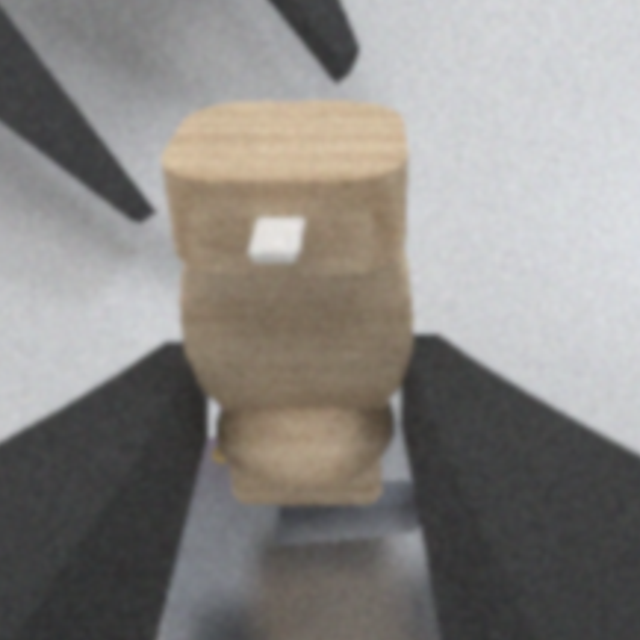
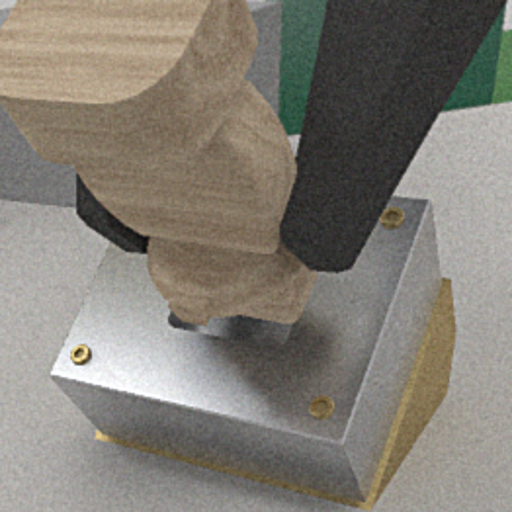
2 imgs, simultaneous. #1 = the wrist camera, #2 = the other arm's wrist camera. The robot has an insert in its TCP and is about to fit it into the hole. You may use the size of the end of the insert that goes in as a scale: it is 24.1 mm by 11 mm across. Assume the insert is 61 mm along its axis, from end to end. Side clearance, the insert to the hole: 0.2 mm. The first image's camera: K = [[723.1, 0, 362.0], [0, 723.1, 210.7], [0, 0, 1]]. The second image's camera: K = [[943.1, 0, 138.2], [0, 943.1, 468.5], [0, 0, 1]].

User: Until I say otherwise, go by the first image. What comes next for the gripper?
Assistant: Tilt the insert's back end 4° left, pivoting on its tip. Turn it 3° counterclockwise, as seen from its back end. Move the insert 5.6 mm right. Then slide it straight in.
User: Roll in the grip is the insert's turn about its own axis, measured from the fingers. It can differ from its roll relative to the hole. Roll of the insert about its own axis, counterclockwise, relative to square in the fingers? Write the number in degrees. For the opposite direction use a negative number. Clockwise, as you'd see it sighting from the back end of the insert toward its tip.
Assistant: -3
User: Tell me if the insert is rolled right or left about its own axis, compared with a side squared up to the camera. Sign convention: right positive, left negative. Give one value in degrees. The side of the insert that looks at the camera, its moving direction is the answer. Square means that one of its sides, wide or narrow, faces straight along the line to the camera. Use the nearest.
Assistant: -6
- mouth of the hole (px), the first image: [346, 511]
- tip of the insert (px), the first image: [309, 478]
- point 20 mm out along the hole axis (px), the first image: [336, 424]
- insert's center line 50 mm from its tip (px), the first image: [293, 213]
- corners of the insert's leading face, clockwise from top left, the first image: [245, 455], [377, 454], [378, 504], [235, 504]
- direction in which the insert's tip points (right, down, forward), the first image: [0.01, 0.89, 0.46]
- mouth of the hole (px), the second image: [232, 310]
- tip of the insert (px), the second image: [248, 289]
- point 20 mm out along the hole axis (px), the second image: [202, 249]
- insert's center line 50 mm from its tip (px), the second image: [136, 80]
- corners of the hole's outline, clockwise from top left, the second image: [186, 275], [304, 295], [283, 348], [164, 326]
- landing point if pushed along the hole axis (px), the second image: [260, 314]
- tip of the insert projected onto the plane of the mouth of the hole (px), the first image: [314, 514]
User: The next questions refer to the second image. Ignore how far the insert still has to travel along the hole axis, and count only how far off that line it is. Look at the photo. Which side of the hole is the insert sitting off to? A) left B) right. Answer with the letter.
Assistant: B
